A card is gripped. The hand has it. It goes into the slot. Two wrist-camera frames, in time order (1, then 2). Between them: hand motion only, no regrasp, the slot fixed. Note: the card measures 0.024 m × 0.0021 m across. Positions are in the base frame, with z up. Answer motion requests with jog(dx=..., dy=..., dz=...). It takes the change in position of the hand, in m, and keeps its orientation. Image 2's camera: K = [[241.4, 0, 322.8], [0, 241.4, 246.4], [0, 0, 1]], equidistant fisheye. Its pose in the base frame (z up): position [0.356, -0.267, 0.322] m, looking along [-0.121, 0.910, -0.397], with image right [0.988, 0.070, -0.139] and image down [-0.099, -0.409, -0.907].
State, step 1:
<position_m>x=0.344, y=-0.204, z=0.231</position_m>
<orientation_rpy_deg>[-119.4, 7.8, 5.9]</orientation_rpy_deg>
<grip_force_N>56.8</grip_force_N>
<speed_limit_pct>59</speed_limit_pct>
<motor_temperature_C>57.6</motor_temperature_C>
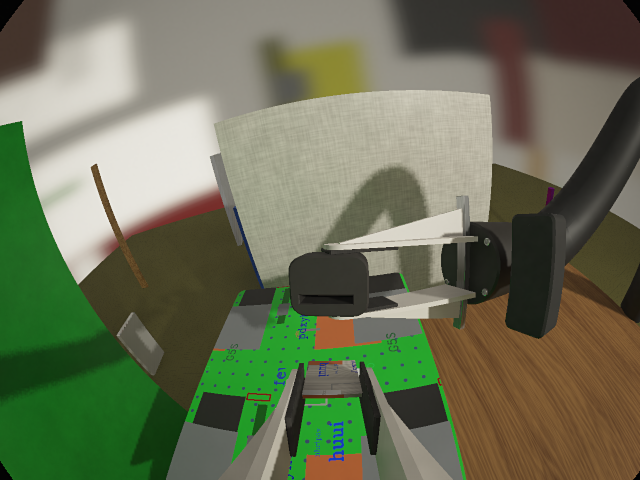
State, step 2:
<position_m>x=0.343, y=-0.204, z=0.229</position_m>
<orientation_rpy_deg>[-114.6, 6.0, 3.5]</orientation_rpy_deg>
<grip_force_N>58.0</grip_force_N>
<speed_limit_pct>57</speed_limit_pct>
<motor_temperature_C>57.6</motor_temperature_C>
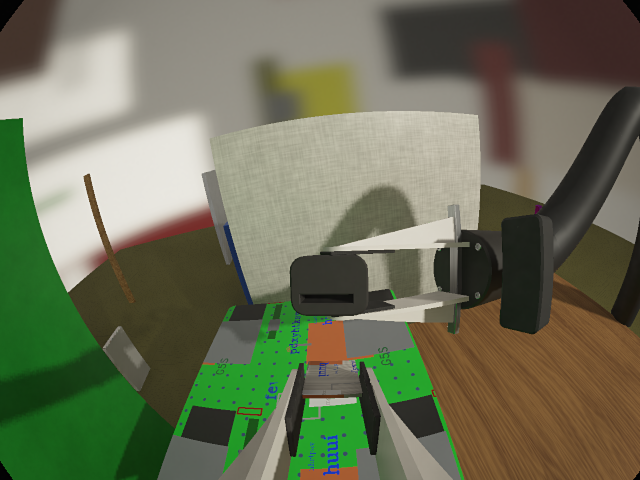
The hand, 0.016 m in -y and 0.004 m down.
jog(dx=0.000, dy=-0.016, dz=-0.004)

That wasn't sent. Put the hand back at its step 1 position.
jog(dx=0.001, dy=0.000, dz=0.002)

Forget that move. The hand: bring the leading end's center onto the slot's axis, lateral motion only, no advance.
jog(dx=0.000, dy=0.014, dz=0.031)
